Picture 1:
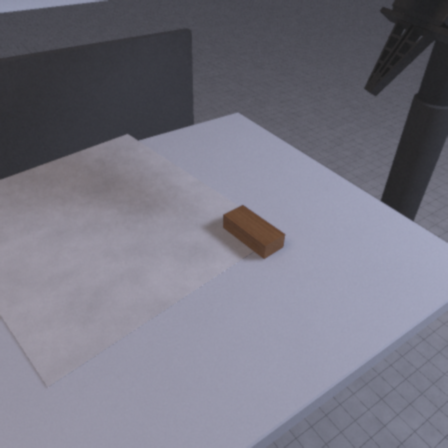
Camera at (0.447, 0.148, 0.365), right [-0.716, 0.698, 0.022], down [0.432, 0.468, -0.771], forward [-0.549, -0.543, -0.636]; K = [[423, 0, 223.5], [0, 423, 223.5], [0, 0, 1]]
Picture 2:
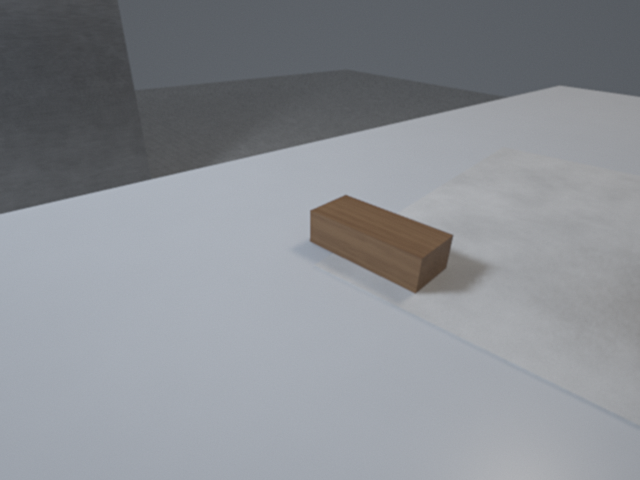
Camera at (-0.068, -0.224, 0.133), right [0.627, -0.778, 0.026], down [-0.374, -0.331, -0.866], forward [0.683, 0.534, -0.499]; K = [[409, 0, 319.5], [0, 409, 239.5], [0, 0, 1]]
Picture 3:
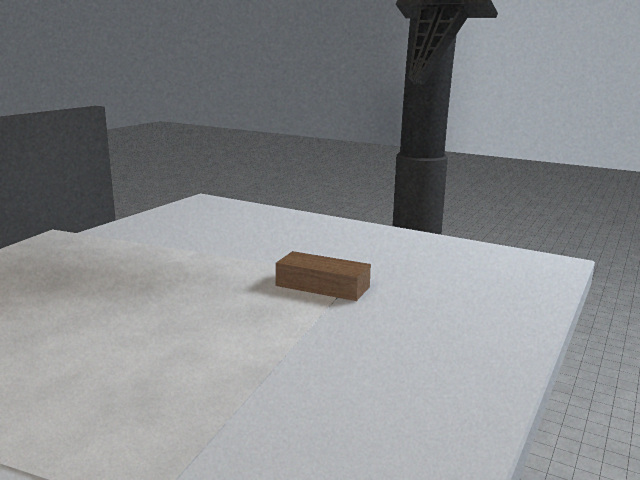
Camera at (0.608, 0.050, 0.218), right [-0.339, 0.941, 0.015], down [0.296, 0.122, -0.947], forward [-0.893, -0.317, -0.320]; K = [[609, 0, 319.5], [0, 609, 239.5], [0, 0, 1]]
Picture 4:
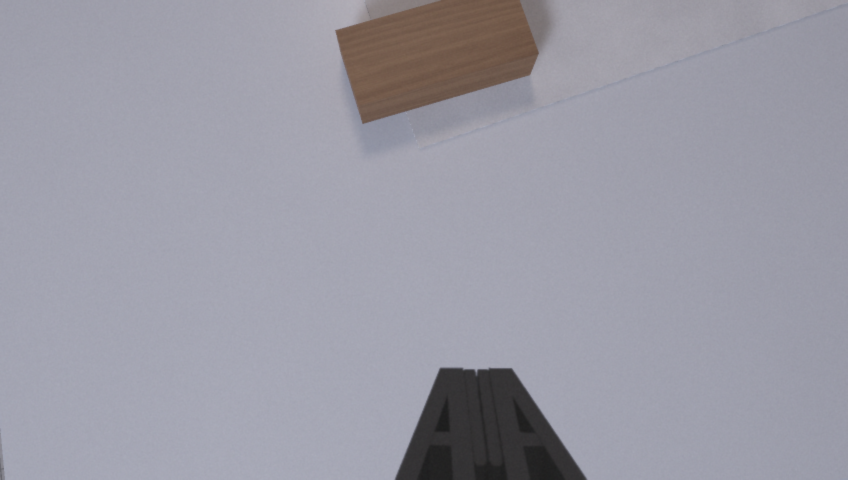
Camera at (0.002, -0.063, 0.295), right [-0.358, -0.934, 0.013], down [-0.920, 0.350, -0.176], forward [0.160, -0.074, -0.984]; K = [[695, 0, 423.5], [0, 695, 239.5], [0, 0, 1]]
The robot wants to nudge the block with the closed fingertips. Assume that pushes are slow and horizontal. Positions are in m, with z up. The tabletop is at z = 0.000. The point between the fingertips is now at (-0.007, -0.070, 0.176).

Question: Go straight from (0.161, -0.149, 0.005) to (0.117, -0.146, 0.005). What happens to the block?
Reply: It slides, and turns clockwise by about 50° (seen from above).
